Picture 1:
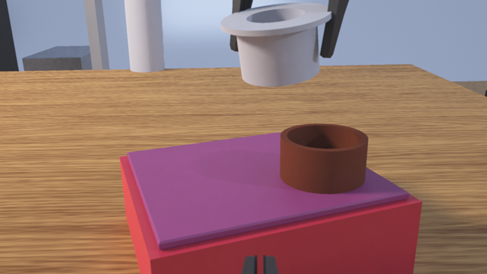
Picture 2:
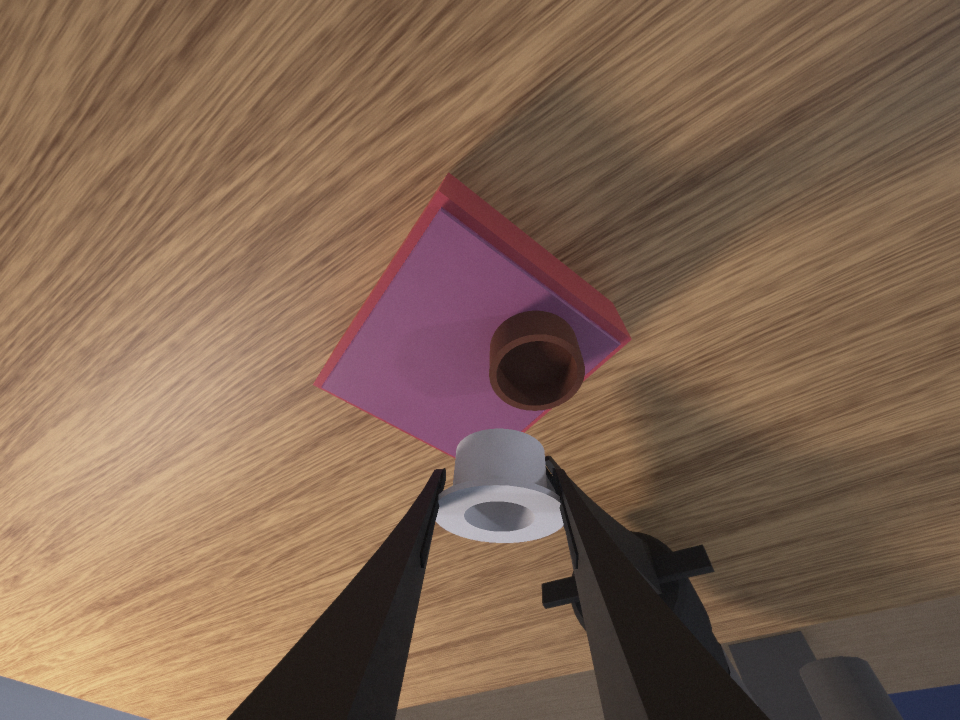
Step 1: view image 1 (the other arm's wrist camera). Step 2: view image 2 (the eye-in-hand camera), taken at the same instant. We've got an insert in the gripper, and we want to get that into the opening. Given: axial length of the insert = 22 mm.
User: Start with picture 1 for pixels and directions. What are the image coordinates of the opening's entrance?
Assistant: [323, 136]
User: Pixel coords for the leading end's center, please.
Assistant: [280, 72]
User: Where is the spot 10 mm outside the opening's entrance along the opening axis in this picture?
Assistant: [324, 113]
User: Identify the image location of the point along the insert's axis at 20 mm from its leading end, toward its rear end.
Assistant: [275, 21]
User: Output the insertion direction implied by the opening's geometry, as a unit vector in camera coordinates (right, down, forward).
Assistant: [0.01, 0.95, 0.32]
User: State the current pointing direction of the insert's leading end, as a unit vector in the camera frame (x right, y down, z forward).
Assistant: [0.12, 0.88, 0.45]
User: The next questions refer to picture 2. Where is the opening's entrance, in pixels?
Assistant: [536, 375]
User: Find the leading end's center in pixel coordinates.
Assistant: [500, 454]
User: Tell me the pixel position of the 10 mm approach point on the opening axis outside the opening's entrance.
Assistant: [538, 391]
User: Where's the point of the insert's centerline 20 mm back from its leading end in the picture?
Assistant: [499, 509]
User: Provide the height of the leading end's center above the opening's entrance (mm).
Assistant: 28 mm
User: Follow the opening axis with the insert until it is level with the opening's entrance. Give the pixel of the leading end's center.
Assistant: [499, 401]
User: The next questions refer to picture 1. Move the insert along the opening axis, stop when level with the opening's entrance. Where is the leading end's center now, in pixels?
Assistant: [279, 139]
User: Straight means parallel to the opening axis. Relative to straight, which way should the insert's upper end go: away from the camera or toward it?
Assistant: Its upper end should go away from the camera.
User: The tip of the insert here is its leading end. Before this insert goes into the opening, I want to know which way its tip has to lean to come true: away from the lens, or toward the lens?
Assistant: Toward the lens
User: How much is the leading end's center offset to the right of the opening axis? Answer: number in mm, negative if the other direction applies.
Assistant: -18
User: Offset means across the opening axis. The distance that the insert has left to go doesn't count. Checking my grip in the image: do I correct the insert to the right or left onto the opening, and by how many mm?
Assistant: Right, 18 mm
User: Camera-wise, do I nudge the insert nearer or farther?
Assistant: farther
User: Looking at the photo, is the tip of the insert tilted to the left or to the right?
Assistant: To the right.
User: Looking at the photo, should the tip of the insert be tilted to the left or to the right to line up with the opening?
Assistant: To the left.
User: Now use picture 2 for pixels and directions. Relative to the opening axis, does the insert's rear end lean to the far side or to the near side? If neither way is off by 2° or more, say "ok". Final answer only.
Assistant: far side
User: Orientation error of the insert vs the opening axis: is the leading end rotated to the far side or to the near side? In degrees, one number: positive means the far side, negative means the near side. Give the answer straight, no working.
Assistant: -10
